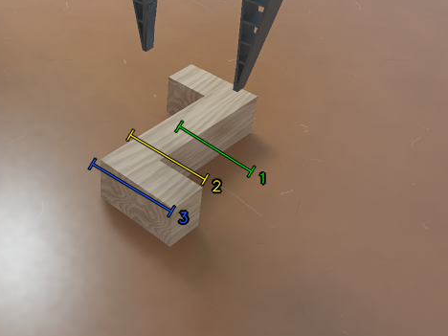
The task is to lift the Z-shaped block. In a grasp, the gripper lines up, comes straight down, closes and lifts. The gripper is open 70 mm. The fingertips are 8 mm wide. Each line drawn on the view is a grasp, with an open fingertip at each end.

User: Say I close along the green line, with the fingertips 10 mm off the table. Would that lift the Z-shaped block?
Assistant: Yes
